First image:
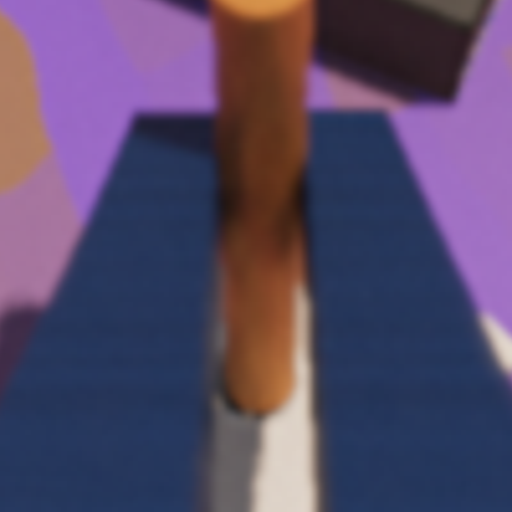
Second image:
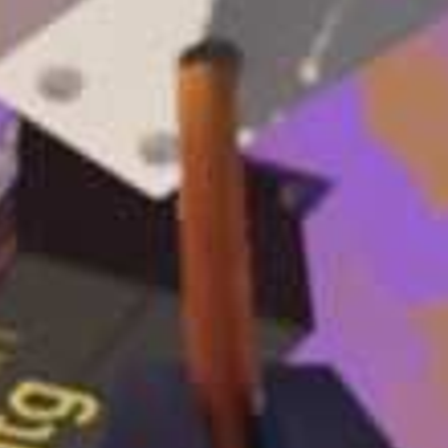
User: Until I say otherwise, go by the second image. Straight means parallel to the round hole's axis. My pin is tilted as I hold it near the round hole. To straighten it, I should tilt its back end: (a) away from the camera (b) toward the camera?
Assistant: b
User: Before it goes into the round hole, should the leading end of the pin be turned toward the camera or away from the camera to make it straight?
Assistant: away
